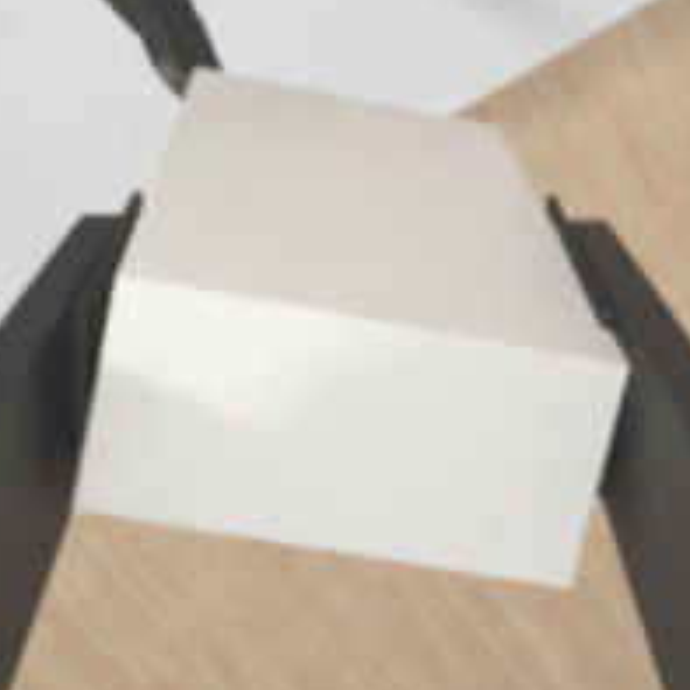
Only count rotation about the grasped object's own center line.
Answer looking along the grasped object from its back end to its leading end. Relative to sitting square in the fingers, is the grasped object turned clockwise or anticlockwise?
clockwise

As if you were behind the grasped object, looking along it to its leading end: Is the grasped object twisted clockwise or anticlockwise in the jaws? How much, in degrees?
clockwise, 11.4°

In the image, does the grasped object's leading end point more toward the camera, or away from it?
away

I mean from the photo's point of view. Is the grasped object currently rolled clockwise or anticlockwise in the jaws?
clockwise
